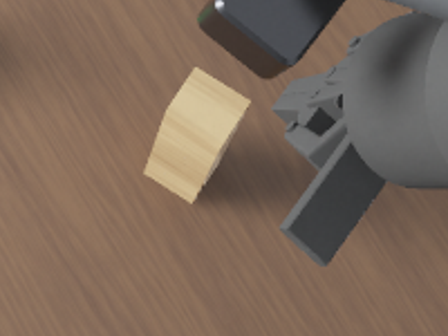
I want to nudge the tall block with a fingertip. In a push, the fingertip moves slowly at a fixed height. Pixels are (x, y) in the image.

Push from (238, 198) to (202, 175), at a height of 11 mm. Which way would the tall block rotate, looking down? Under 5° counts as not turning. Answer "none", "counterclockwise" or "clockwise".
none
